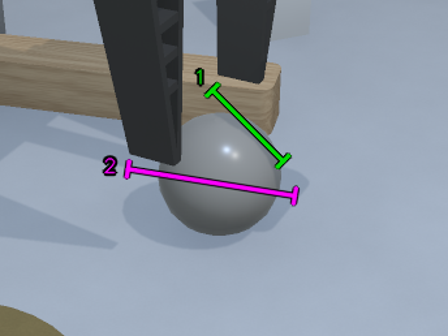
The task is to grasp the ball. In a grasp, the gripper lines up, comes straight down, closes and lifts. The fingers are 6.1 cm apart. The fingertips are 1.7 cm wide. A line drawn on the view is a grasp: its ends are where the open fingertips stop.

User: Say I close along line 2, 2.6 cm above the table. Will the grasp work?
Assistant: Yes
